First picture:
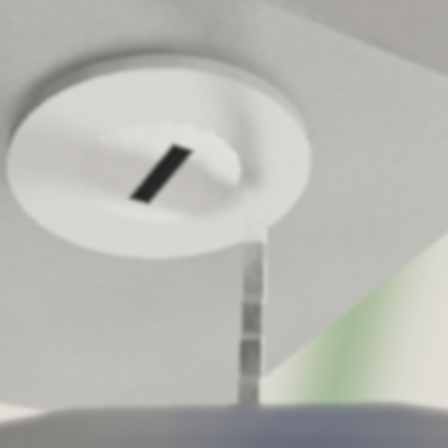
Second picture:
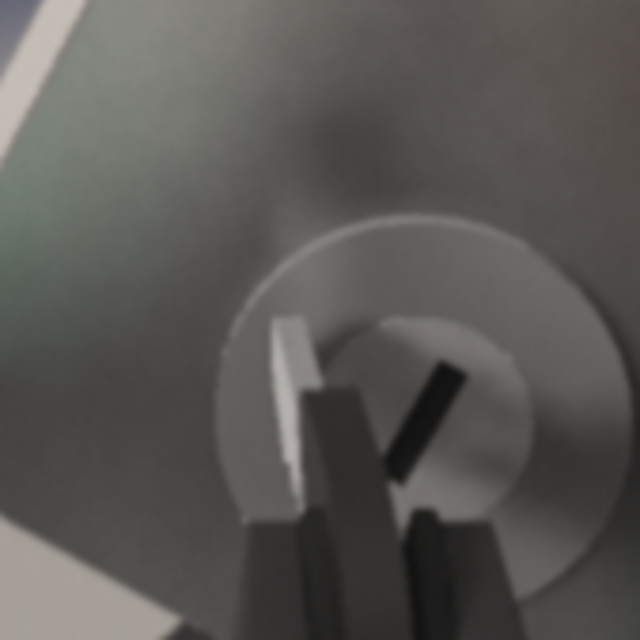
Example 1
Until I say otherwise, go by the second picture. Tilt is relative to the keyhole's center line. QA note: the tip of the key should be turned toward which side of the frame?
Right
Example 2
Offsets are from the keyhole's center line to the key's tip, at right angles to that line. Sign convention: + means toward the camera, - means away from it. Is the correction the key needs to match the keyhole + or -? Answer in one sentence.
The correction is -.
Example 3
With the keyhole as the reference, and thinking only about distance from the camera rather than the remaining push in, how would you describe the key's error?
Closer to the camera than the target
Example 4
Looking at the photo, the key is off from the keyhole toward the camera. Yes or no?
Yes
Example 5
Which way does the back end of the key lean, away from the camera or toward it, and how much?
Away from the camera, 3.0 degrees.
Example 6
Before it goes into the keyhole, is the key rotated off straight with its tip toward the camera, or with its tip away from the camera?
It's rotated with its tip toward the camera.
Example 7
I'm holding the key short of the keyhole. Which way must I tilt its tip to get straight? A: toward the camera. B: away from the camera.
B
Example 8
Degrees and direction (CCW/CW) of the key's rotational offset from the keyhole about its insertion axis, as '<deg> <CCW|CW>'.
31.9 CCW
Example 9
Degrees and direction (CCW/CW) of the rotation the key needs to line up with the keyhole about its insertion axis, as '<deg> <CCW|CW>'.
31.9 CW
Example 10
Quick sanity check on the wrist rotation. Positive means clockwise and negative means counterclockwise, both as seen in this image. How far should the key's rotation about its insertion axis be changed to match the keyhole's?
31.9°
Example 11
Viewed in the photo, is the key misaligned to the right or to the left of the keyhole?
Left
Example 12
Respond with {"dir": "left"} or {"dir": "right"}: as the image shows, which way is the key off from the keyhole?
{"dir": "left"}
